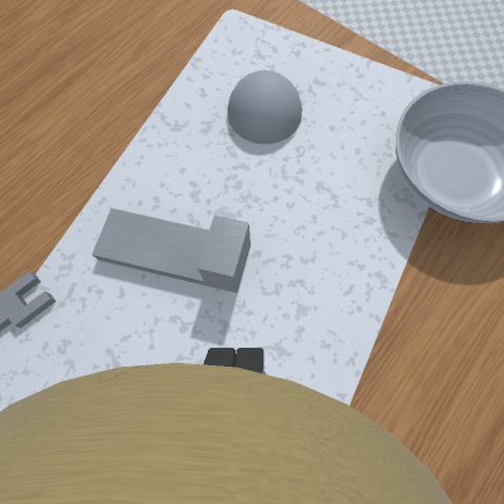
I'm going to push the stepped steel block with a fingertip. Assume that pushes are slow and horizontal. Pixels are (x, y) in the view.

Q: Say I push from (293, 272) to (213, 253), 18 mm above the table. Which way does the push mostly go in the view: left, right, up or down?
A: left

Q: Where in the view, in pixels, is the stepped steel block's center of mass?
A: (191, 250)

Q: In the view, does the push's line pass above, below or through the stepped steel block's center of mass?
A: Through it

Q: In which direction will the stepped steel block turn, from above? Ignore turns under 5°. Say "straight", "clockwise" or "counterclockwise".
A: straight
